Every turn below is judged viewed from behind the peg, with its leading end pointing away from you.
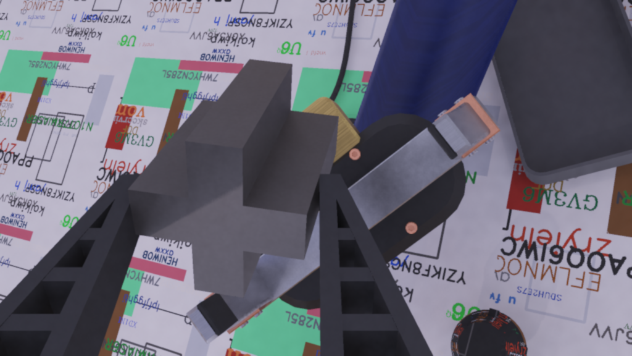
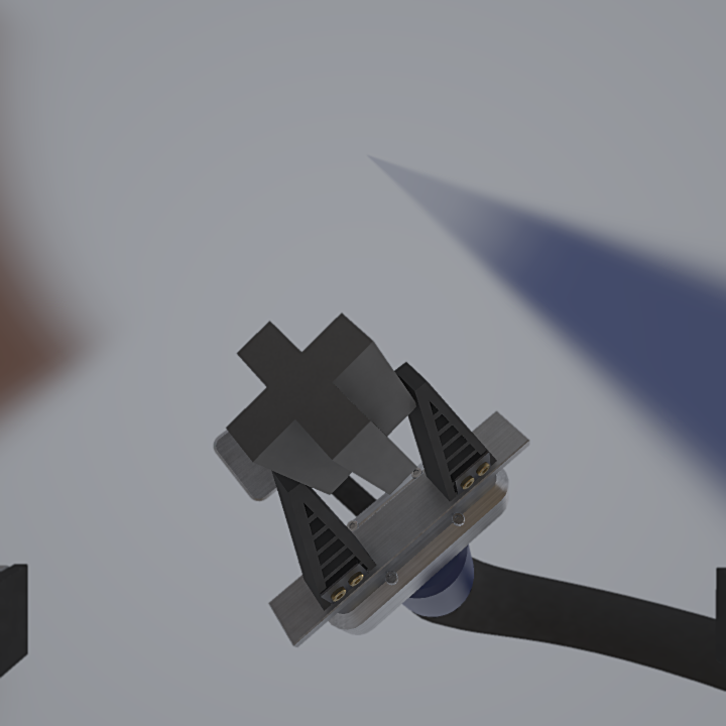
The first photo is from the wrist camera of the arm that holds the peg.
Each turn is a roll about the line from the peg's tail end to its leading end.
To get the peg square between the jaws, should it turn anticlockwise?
yes
